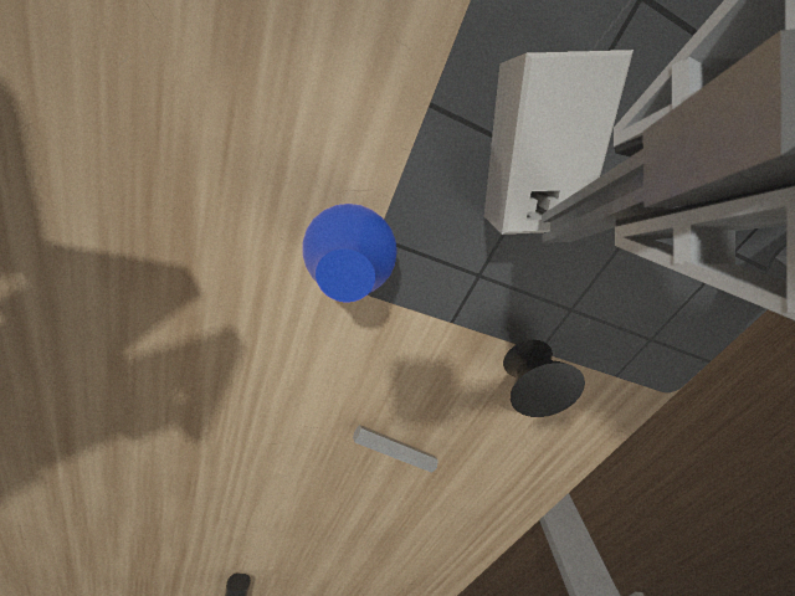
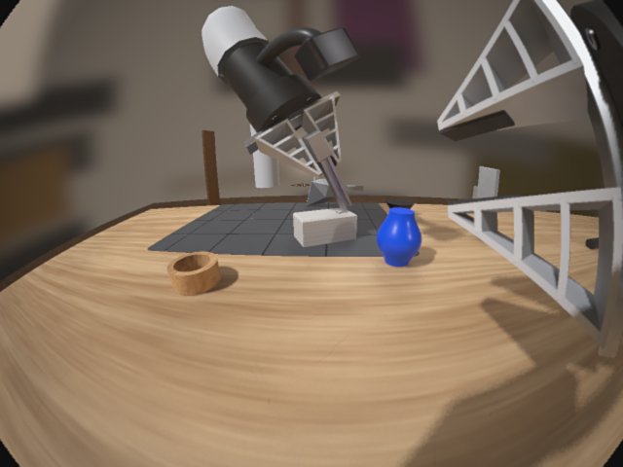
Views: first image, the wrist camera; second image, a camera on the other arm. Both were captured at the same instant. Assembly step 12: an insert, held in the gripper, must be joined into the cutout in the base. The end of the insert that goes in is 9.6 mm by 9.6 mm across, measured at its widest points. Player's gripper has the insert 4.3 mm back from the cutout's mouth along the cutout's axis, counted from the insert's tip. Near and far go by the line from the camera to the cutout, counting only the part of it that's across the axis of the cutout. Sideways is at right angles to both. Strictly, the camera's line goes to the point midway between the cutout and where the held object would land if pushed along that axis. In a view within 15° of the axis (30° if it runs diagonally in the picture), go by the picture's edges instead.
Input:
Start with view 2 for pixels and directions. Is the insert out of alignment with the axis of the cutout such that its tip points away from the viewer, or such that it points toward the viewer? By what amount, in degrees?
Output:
Away, 20°
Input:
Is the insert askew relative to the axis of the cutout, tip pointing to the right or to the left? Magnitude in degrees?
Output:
Right, 22°
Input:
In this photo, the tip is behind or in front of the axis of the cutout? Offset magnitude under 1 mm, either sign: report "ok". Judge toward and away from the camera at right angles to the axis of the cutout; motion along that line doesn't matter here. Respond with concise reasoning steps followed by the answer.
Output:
View 2: tip at (346, 206), cutout at (341, 212)
View 1: tip at (555, 228), cutout at (542, 205)
Let g be the gap along the axis, d the offset away from view 2's camera, and s the offset to the right in view 2
s ≈ 4.3 mm
In view 2 it looks 5.8 mm out along the axis: 0.97 g + 0.25 d = 5.8
In view 1 it looks 8.0 mm out along the axis: 0.49 g + 0.87 d + 0.02 s = 8.0
Solving: g = 4.3 mm, d = 6.7 mm
=> Behind
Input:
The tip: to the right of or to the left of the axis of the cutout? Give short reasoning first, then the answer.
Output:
Tip at (346, 206), cutout at (341, 212)
Gap along the axis ≈ 4.3 mm
Pushed straight in, it lands at (346, 210)
Its miss has a component of 4.4 px to the right
Scale that way ≈ 1.03 px/mm
Offset = 4.4 / 1.03 = 4.3 mm
=> Right
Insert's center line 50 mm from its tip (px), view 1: (661, 178)
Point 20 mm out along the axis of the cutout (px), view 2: (341, 191)
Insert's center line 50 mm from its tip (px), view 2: (325, 162)
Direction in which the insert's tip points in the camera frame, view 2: [0.44, 0.72, 0.54]
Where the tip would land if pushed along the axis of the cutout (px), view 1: (550, 224)
